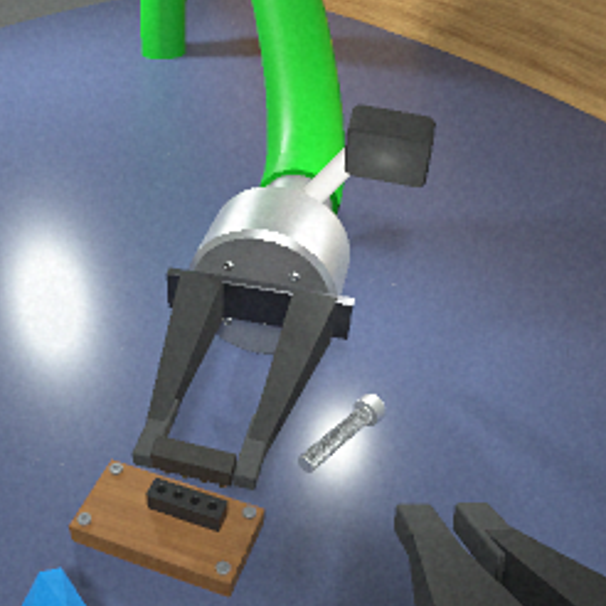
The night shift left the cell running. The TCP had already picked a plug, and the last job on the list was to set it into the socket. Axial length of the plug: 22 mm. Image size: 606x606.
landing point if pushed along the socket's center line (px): (195, 494)
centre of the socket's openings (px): (186, 497)
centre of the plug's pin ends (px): (194, 477)

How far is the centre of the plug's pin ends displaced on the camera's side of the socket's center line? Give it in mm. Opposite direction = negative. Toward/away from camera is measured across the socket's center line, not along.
-1.5
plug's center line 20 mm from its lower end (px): (193, 456)
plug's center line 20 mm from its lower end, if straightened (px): (193, 446)

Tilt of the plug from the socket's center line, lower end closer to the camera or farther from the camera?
farther
